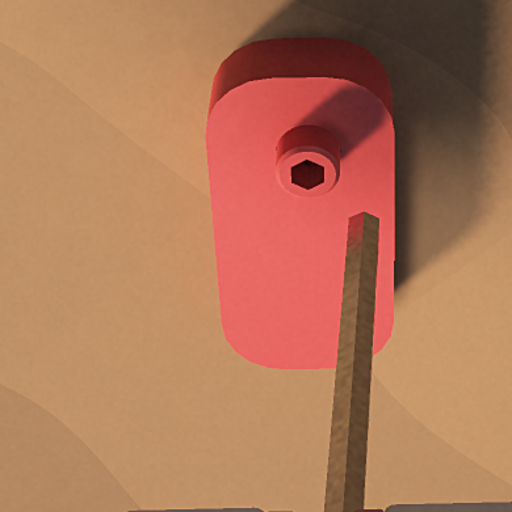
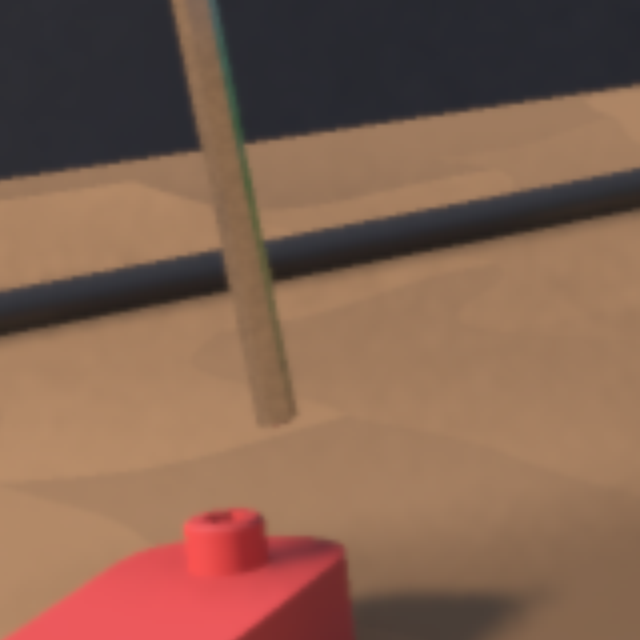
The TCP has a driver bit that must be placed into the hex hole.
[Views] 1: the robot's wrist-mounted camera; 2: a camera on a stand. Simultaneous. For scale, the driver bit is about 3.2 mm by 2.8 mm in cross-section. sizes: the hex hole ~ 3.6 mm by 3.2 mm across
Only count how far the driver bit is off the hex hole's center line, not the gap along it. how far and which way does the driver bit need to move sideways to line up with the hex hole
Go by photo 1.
5 mm left

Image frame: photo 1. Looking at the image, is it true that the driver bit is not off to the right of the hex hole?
No

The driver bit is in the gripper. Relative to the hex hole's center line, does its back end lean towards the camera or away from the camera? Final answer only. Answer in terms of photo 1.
away

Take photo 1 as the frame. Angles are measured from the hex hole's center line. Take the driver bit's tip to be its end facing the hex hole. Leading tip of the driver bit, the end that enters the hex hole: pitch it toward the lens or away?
Away

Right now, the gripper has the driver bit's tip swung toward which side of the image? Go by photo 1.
Right

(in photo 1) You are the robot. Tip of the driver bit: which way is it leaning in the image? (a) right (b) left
a

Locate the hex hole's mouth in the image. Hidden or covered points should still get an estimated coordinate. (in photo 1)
(307, 174)

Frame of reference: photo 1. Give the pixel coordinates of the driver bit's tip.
(364, 223)

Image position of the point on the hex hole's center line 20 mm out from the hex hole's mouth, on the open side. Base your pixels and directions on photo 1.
(303, 319)

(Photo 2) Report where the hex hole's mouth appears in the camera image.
(223, 517)

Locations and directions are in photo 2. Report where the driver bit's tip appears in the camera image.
(277, 421)

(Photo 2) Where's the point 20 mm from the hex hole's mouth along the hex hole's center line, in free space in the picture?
(196, 261)

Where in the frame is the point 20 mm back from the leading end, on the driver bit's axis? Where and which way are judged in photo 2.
(227, 167)

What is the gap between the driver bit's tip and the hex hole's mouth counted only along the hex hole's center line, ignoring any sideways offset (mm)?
7

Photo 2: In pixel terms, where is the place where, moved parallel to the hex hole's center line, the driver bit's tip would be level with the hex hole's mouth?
(287, 516)

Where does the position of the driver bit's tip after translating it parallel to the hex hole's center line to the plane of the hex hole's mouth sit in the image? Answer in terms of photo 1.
(362, 174)
